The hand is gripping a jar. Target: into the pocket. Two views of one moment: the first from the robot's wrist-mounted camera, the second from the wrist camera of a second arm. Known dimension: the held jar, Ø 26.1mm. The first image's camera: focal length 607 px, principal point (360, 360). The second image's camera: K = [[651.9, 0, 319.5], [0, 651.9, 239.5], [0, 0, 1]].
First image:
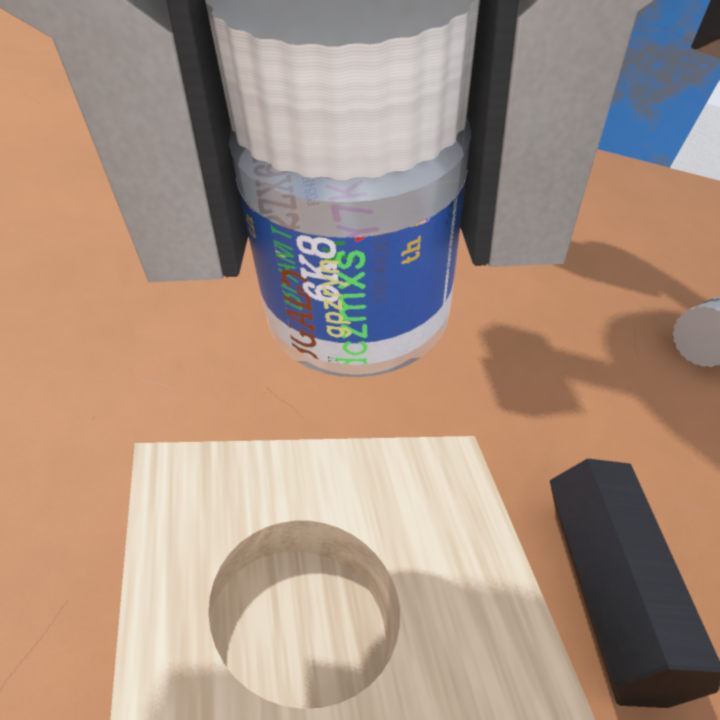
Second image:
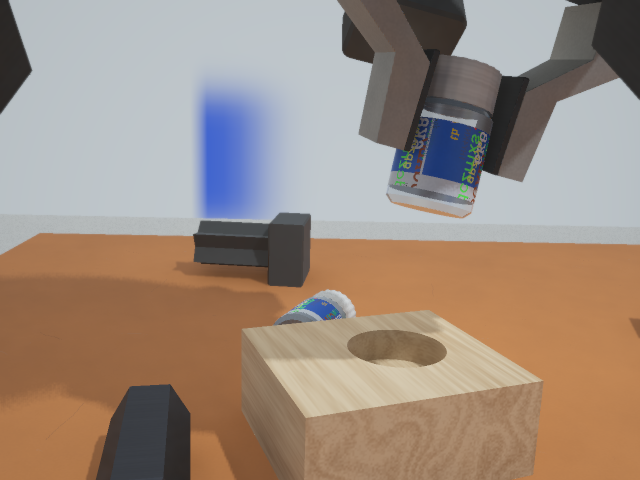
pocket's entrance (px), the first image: (307, 603)
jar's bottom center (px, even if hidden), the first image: (358, 314)
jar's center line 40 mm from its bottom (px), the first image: (344, 22)
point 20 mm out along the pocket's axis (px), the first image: (325, 543)
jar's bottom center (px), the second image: (426, 210)
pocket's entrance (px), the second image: (396, 347)
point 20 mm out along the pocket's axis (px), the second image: (399, 291)
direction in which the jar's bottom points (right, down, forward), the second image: [-0.23, 0.97, 0.02]
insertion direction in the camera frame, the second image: [-0.03, 0.98, 0.22]
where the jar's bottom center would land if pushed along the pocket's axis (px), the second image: (416, 369)
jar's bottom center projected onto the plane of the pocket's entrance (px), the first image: (307, 514)
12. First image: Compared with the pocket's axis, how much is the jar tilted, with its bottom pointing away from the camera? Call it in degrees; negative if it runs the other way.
11.5
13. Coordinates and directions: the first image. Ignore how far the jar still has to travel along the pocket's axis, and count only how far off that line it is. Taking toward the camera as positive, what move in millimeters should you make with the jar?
18.0 mm
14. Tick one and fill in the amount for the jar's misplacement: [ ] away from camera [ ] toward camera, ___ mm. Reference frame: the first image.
Away from camera, 18.0 mm
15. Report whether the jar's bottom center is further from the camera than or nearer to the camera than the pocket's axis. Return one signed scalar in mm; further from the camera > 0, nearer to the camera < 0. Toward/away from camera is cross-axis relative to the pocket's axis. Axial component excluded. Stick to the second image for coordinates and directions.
-17.2
